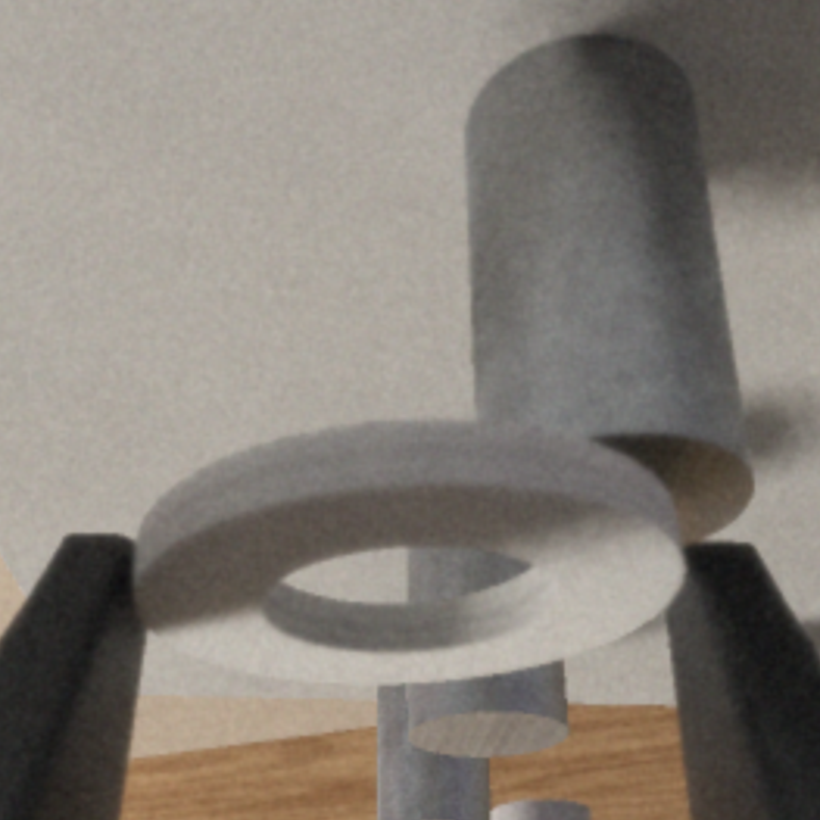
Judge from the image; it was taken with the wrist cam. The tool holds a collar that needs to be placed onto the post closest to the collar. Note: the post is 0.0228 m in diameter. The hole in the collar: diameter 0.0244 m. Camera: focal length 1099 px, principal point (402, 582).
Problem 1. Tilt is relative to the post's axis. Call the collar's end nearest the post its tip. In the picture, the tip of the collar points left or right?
left
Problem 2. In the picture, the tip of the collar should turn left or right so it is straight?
right
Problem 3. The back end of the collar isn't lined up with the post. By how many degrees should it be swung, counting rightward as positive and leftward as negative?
-2.3°
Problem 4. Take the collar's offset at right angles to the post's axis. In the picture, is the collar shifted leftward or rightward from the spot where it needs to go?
It's shifted leftward.
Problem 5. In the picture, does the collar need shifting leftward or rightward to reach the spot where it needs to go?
It needs shifting rightward.
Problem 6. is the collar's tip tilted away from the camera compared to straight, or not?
no
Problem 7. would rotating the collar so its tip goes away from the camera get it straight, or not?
yes
